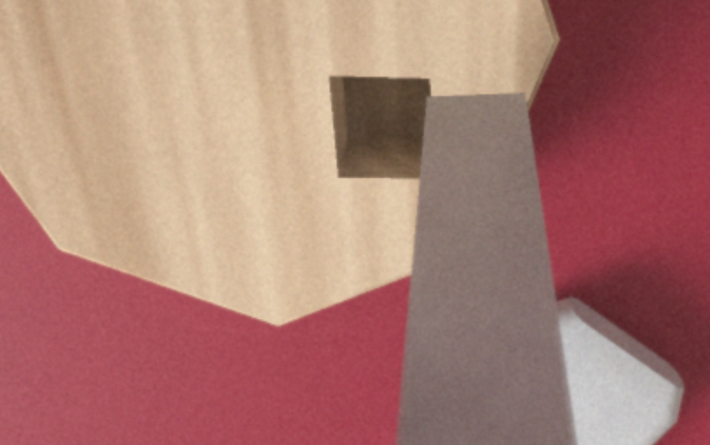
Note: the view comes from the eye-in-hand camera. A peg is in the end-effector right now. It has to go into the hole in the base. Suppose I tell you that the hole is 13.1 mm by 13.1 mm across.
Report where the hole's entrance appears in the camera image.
[382, 129]
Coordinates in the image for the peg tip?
[479, 142]
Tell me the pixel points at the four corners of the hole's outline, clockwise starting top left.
[328, 75], [430, 78], [432, 179], [337, 177]
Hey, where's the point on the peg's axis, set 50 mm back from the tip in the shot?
[486, 357]
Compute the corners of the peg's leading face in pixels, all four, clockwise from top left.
[432, 99], [520, 96], [522, 182], [440, 185]
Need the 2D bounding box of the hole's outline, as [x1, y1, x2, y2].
[328, 75, 432, 179]
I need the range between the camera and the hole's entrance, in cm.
13.4 cm
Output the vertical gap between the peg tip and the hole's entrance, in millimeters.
8.7 mm
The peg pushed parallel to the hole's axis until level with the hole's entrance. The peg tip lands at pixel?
[476, 122]
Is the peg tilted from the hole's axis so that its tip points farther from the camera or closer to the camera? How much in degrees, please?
Closer, 3°
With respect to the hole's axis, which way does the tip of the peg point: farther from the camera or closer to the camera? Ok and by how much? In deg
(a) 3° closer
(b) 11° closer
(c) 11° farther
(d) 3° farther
a
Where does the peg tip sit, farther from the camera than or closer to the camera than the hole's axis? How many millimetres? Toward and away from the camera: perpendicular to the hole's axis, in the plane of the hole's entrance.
Closer, 1.8 mm
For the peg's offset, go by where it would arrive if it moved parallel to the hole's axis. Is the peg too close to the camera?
Yes.
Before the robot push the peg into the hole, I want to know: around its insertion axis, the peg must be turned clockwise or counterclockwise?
Clockwise
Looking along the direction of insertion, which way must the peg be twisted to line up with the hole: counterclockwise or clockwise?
clockwise
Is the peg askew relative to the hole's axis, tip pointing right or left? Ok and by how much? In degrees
Right, 1°
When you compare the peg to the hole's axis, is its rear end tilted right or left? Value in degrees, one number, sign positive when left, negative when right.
1
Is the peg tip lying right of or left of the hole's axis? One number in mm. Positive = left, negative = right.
-12.6
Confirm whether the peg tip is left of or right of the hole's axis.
Right
